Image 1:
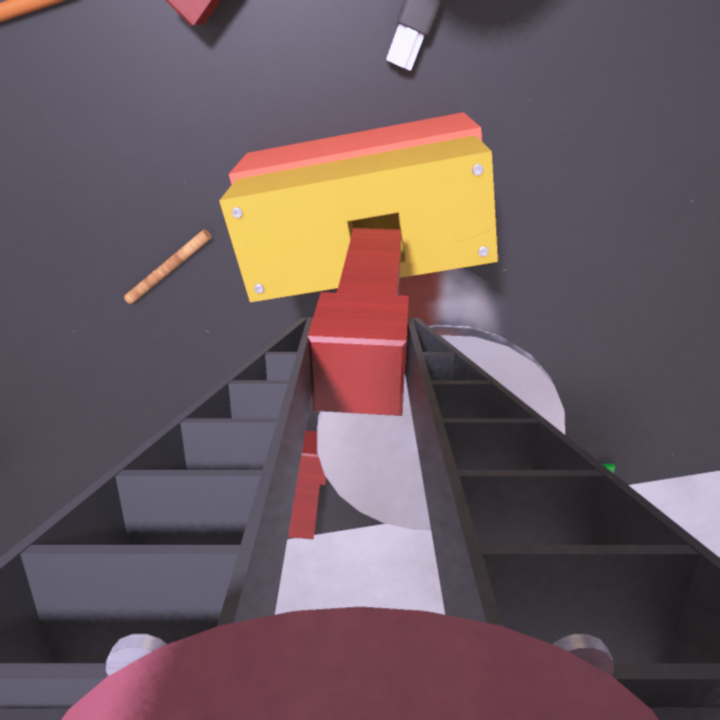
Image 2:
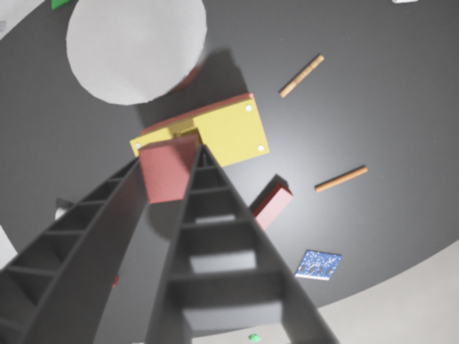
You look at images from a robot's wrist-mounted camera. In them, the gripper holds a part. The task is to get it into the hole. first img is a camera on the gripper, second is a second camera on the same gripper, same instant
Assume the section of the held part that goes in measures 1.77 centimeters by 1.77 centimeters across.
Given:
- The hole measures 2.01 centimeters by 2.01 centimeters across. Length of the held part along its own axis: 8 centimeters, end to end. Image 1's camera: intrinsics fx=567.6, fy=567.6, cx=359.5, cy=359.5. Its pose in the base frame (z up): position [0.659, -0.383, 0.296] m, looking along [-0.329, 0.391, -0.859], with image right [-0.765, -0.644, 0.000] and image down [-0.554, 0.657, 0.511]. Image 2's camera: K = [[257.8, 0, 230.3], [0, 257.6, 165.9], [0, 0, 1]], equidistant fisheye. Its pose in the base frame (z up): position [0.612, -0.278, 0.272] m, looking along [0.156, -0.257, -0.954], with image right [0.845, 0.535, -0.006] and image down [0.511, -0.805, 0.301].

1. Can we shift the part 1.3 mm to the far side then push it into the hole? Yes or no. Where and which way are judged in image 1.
No. Tilt the part's tail end 6° right and 4° to the near side, pivoting on its tip. Roll it 10° counterclockwise, as seen from its tail end. Then make that move, and push it straight in.
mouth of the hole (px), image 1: (377, 242)
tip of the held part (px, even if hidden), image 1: (377, 250)
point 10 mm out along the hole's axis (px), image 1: (377, 250)
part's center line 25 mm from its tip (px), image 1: (372, 281)
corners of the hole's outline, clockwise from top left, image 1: (347, 221), (398, 212), (405, 261), (356, 269)
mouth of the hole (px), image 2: (189, 142)
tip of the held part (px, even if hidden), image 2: (187, 147)
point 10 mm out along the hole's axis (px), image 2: (187, 144)
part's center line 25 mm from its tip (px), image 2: (183, 152)
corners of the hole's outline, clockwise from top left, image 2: (173, 134), (197, 125), (205, 150), (181, 157)
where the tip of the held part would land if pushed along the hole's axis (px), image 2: (190, 143)
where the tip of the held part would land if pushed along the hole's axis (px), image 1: (376, 238)
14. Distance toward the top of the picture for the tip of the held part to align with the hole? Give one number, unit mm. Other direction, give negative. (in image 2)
1.2
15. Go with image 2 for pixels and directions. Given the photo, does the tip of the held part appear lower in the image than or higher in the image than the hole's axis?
lower
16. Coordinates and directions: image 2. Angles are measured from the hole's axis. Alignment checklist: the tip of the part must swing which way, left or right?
right
